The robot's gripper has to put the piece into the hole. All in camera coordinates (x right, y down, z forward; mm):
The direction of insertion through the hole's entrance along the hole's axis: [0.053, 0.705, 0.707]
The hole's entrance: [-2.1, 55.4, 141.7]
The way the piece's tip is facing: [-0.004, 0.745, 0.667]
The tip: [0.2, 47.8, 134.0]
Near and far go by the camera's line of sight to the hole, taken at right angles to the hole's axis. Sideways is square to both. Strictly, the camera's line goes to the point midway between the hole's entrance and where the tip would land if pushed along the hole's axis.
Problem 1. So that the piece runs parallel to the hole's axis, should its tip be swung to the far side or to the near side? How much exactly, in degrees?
3 degrees to the far side
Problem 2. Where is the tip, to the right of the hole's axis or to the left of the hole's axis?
right
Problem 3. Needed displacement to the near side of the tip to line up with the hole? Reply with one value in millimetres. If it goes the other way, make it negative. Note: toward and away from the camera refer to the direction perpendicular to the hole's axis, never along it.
-0.4
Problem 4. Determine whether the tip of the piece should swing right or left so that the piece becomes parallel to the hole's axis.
right
